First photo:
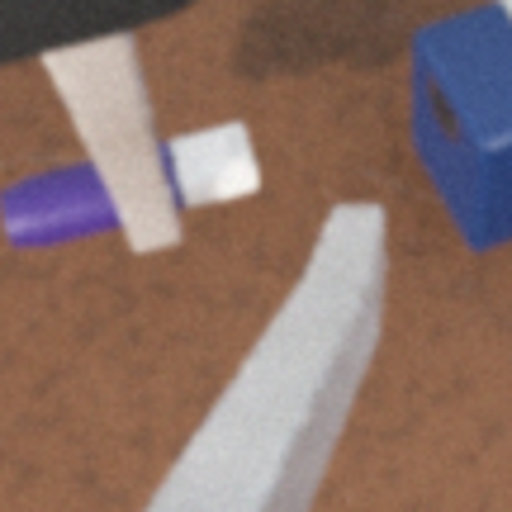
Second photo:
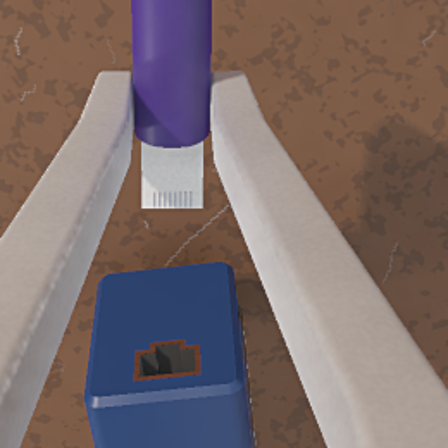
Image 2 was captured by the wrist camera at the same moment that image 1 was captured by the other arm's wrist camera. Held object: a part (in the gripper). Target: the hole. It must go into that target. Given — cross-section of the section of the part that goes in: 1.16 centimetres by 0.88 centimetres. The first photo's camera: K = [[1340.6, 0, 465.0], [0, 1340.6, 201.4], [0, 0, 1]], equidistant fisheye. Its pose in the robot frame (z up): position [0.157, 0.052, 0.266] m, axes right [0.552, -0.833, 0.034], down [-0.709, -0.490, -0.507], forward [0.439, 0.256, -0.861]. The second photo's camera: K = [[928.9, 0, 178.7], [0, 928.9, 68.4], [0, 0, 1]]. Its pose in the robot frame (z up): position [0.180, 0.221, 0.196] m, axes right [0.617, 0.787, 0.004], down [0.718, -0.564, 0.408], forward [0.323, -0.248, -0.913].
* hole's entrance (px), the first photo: (443, 109)
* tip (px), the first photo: (249, 155)
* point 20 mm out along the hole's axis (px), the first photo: (352, 143)
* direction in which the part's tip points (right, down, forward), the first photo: [0.95, -0.25, 0.19]
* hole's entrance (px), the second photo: (167, 362)
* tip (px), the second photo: (172, 200)
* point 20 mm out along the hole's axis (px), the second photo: (154, 286)
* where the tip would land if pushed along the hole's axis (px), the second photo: (196, 358)
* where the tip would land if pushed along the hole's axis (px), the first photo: (429, 87)
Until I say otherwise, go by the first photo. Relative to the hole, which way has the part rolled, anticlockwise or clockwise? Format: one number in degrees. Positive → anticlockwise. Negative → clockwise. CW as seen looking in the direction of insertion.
0.2
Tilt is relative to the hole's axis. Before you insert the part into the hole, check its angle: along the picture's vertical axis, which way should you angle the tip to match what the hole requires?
Up
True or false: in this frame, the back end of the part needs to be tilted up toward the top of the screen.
False
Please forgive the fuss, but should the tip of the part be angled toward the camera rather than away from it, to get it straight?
No
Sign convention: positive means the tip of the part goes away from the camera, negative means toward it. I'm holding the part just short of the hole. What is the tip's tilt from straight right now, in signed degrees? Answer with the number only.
-3.7
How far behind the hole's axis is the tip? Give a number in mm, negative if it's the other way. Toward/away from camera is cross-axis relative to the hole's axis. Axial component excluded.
3.8
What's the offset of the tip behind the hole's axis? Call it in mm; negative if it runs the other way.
3.8
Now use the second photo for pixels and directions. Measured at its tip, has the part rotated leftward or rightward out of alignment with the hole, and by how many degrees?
Leftward, 7.3°
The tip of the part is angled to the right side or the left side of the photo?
It is angled to the left side.
